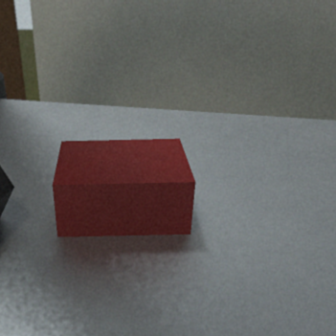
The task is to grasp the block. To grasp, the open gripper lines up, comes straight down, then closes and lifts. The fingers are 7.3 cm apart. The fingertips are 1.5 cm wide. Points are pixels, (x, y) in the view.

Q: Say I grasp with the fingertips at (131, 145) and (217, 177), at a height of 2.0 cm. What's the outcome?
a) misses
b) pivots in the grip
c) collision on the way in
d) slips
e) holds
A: d
